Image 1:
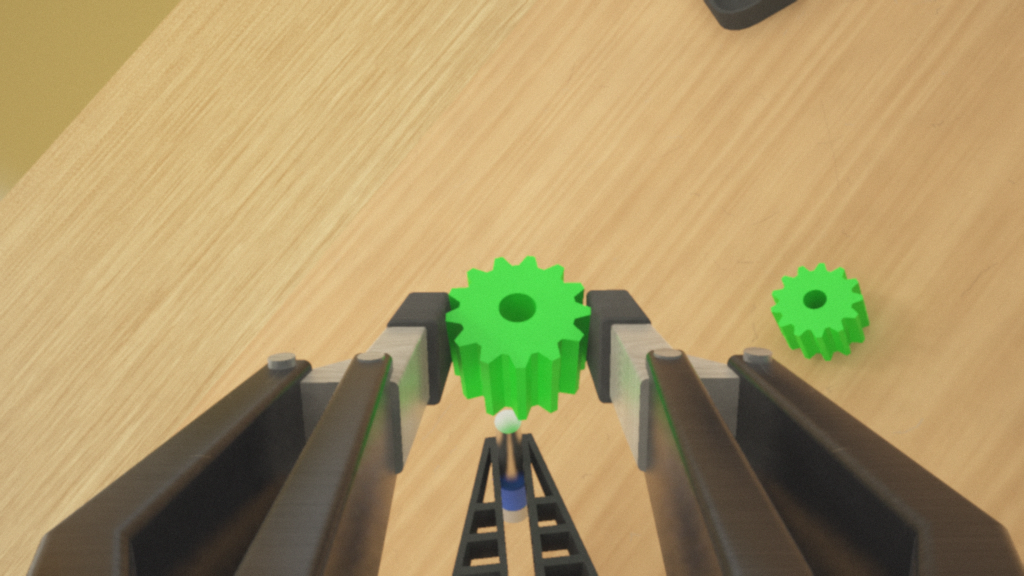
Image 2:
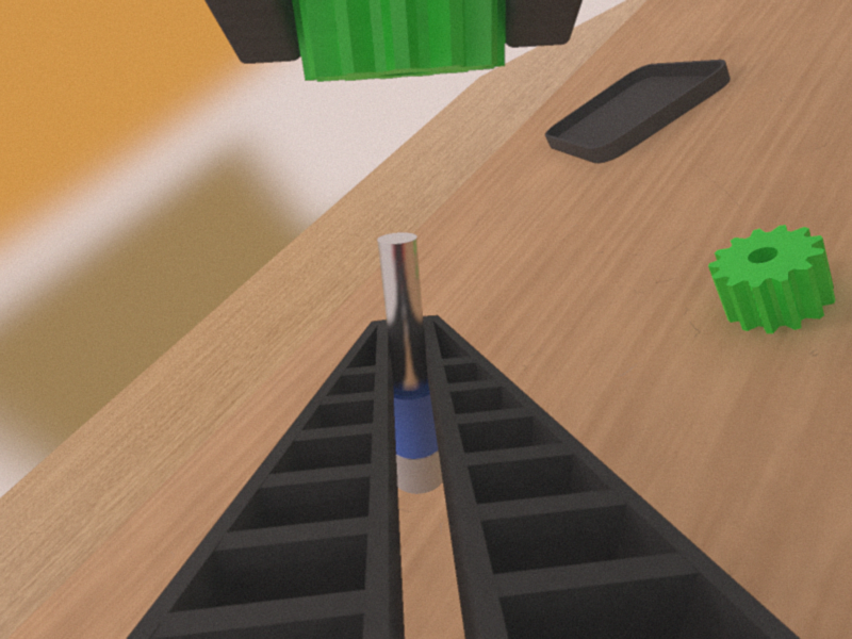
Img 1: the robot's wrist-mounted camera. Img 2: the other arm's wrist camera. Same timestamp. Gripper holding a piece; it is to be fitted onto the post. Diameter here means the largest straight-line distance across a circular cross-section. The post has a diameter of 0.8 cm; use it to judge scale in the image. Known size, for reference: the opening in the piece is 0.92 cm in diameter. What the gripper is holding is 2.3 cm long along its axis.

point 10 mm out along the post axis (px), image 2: (392, 187)
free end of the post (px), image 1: (507, 421)
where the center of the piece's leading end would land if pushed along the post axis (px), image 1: (521, 418)
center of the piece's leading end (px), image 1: (519, 362)
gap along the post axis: 29 mm

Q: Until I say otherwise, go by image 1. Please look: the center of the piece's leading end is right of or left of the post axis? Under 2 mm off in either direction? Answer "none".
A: right

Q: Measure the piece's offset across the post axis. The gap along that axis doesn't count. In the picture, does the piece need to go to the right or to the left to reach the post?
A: It needs to go to the left.
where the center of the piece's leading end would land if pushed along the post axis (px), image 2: (417, 235)
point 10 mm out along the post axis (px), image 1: (506, 404)

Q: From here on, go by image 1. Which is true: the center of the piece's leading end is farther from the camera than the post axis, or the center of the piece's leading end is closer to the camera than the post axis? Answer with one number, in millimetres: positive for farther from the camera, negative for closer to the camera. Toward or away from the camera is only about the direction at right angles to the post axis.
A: 1
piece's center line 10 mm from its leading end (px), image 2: (400, 7)

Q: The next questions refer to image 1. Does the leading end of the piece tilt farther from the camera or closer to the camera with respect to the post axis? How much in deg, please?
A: 0.0 degrees
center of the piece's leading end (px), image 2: (405, 74)
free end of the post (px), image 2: (397, 238)
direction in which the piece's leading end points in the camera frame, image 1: [0.03, 0.65, 0.76]
